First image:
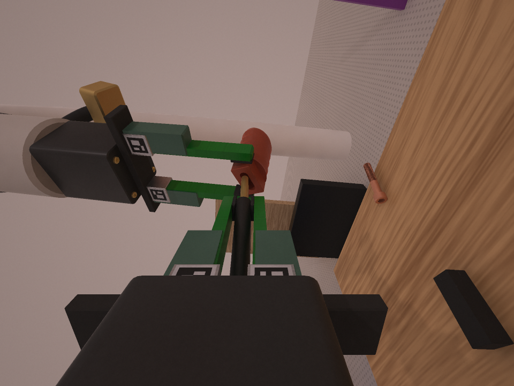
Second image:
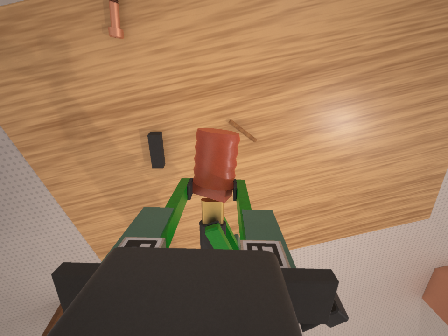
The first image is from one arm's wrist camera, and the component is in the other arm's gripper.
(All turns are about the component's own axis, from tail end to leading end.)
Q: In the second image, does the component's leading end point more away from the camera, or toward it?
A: Away
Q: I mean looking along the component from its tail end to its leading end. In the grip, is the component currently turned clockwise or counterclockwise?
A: Clockwise
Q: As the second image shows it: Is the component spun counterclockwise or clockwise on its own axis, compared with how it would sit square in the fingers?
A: Clockwise
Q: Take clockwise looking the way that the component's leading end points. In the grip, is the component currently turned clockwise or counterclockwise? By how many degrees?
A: Clockwise, 23°
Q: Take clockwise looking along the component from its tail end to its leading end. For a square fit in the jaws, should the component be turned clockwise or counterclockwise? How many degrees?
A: Counterclockwise, 23°
